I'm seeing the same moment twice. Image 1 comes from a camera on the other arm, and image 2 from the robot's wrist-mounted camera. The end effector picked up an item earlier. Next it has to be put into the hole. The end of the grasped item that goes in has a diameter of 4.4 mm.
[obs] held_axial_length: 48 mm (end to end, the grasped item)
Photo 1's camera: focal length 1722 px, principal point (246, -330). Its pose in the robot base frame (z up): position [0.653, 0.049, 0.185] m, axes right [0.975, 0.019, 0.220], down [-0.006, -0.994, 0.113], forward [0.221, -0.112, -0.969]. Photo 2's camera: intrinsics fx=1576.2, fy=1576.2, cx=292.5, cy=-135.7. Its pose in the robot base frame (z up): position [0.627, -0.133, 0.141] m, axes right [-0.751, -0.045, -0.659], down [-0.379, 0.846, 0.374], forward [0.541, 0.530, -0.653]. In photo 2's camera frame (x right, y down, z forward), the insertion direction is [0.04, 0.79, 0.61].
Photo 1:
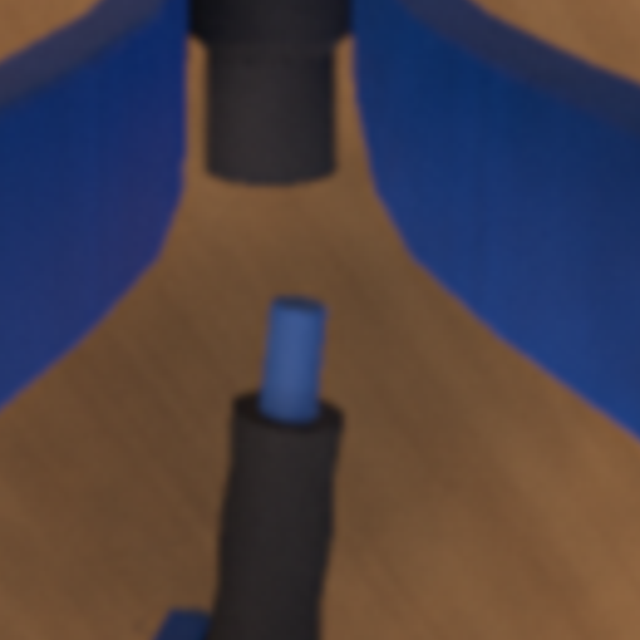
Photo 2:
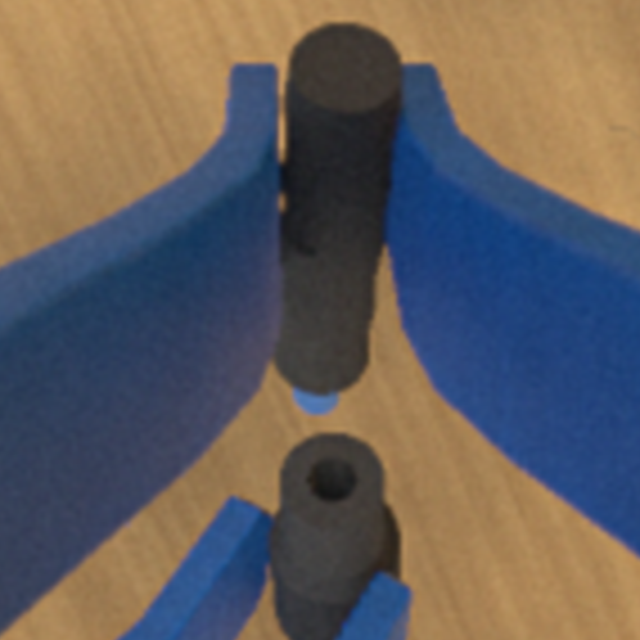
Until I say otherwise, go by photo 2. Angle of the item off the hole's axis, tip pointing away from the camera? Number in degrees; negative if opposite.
6
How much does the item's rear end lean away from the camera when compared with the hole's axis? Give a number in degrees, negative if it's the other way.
-6
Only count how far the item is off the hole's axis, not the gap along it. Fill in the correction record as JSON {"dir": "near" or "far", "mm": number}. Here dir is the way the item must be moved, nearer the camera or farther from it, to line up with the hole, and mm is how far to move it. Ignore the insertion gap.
{"dir": "near", "mm": 2.2}
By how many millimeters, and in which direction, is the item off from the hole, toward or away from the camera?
2.2 mm away from the camera
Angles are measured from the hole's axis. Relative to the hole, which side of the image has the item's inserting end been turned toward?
Left
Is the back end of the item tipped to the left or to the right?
right
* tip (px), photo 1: (299, 303)
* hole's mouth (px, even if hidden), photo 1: (271, 167)
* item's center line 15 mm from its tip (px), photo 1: (278, 502)
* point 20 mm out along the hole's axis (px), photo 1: (273, 430)
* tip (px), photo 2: (316, 393)
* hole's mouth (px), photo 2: (332, 479)
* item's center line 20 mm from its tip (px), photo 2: (326, 277)
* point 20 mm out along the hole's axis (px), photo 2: (327, 353)
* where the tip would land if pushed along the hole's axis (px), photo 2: (319, 459)
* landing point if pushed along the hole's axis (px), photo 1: (297, 162)
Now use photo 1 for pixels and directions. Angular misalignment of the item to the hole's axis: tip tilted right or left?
right
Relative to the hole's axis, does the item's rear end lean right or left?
left
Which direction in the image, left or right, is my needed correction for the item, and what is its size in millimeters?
Left, 2.0 mm
